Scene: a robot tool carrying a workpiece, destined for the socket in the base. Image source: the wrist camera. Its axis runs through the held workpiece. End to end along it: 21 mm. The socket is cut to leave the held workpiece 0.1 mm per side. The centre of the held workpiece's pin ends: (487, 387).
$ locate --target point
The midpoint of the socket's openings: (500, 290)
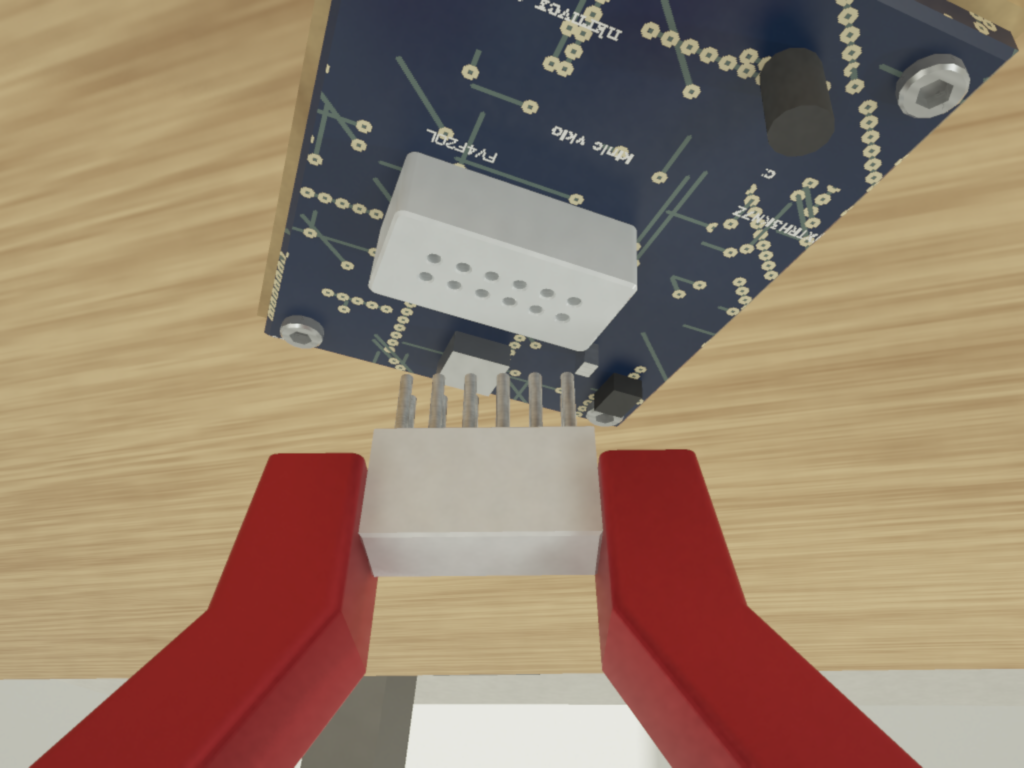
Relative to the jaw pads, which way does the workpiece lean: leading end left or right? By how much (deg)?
0°
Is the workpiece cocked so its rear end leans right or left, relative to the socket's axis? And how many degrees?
3° right
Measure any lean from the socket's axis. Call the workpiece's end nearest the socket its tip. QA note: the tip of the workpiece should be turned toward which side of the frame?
Right
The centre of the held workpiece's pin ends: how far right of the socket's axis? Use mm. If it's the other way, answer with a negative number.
-0.3
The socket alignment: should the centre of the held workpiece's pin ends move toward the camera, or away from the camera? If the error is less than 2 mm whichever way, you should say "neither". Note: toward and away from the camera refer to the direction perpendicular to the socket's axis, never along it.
neither
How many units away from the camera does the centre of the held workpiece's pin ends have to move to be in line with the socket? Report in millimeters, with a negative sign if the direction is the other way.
-1.3
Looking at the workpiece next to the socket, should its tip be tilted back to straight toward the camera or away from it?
Its tip should be tilted back toward the camera.
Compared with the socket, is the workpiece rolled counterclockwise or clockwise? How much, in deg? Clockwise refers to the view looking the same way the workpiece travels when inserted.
22° counterclockwise
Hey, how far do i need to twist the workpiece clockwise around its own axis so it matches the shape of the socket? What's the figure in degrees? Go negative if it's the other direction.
22
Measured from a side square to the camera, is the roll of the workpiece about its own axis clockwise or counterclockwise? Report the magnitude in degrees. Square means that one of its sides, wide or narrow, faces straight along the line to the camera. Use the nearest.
4° counterclockwise
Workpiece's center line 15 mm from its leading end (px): (484, 502)
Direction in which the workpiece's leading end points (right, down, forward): [0.00, -0.75, 0.66]
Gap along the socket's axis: 12.9 mm
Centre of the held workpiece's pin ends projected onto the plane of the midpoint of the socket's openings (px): (497, 296)
